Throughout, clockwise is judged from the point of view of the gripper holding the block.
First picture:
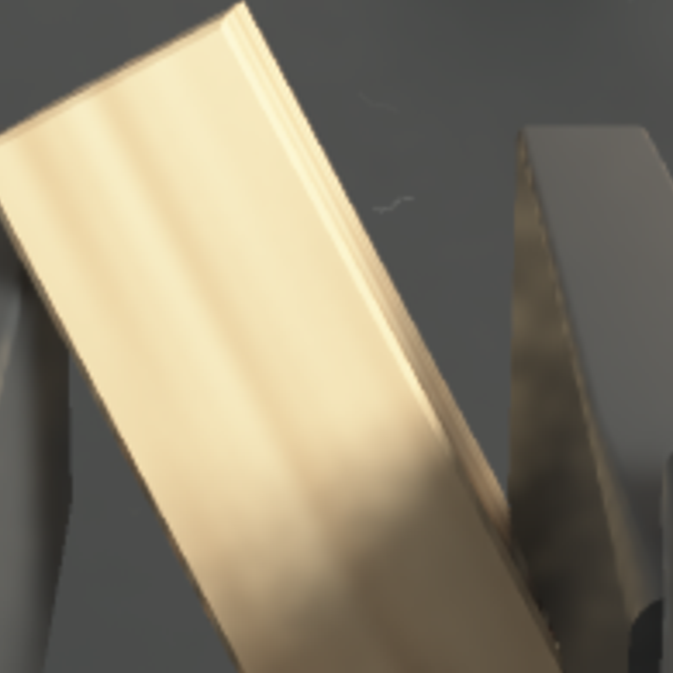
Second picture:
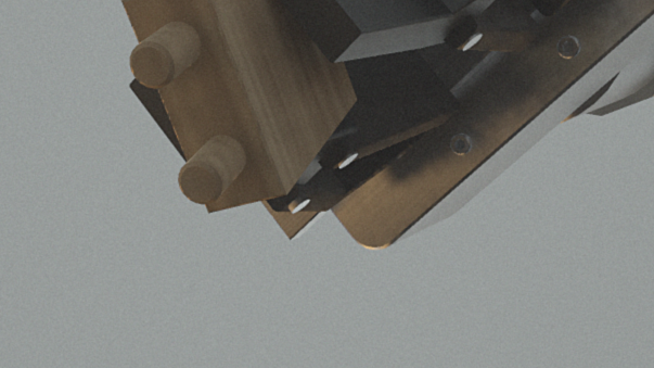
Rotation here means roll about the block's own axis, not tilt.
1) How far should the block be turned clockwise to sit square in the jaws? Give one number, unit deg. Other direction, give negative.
28.0
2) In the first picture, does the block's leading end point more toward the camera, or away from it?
Away
